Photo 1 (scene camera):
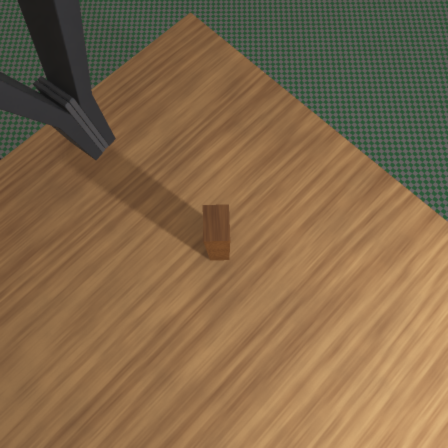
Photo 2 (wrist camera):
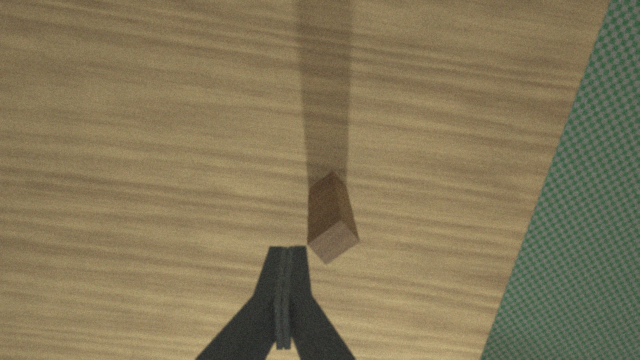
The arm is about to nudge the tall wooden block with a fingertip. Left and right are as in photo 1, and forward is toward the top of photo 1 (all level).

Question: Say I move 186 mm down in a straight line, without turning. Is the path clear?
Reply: Yes
